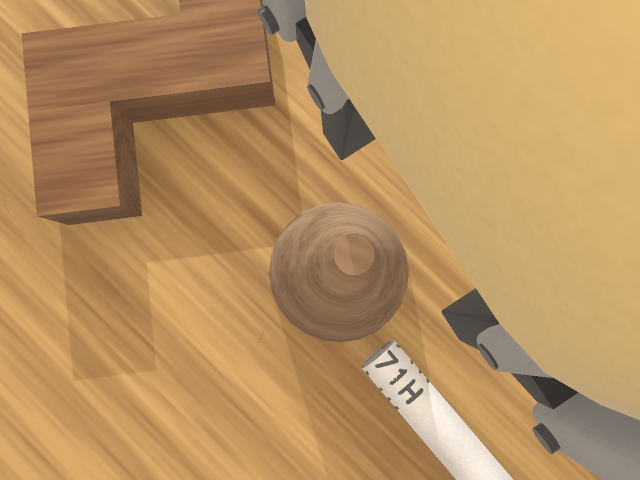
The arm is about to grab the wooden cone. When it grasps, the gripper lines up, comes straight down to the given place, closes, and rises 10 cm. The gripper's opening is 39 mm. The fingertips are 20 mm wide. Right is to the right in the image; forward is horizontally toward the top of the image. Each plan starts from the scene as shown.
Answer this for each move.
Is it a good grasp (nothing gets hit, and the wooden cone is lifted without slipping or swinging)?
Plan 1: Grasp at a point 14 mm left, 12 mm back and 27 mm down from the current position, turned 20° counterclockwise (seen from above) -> Yes
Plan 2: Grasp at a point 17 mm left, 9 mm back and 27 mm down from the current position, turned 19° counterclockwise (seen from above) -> Yes
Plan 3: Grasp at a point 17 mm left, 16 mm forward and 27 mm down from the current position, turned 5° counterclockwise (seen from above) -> No
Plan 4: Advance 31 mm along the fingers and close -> No
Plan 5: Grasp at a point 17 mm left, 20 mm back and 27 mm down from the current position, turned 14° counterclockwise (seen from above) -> Yes
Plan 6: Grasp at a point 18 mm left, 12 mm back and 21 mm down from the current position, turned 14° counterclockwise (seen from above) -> Yes
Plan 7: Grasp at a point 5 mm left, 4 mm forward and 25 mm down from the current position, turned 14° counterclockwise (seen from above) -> No
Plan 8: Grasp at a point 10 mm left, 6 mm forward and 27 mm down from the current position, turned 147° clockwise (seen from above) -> No
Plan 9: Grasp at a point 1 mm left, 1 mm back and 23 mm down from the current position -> No
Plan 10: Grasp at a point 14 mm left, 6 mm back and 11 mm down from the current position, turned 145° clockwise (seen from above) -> Yes
